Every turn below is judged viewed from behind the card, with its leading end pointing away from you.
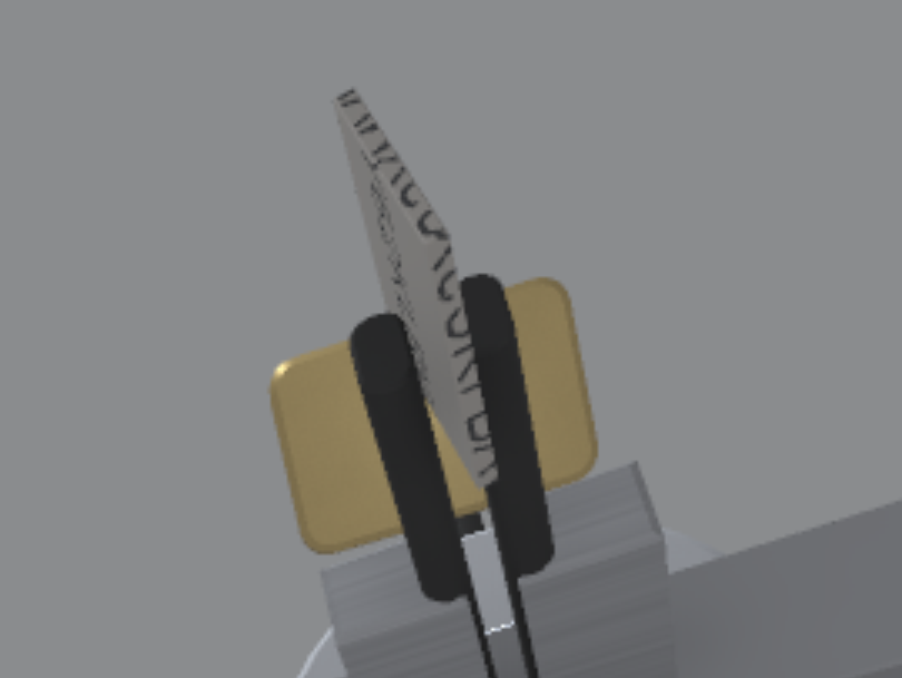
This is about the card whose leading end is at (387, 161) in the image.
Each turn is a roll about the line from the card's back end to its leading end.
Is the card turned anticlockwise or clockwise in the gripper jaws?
clockwise
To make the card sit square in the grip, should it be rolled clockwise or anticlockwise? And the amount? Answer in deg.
anticlockwise, 9°
